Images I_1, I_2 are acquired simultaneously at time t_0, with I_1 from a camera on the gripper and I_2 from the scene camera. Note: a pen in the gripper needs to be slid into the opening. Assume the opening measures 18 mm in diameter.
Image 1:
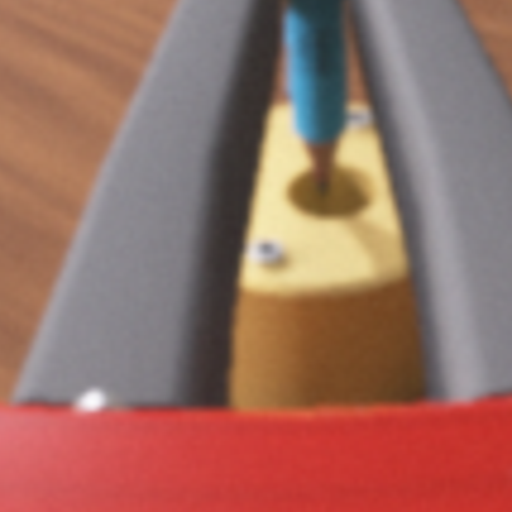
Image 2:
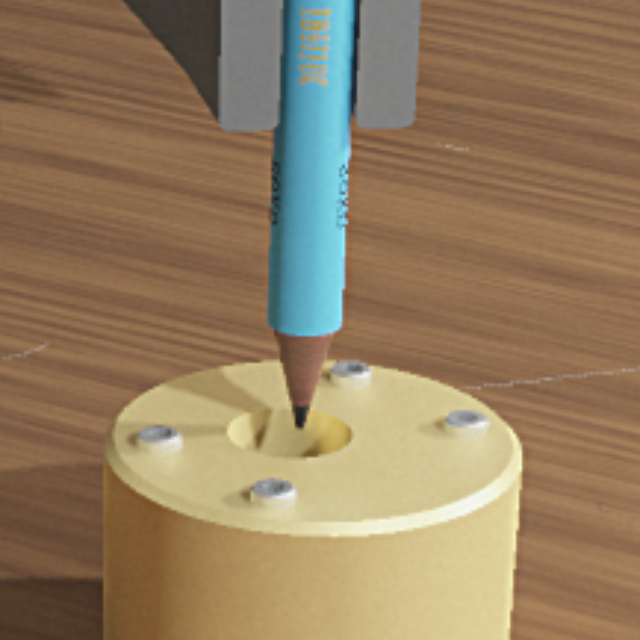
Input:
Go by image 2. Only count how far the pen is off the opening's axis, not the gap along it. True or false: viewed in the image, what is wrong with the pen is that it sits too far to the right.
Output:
True
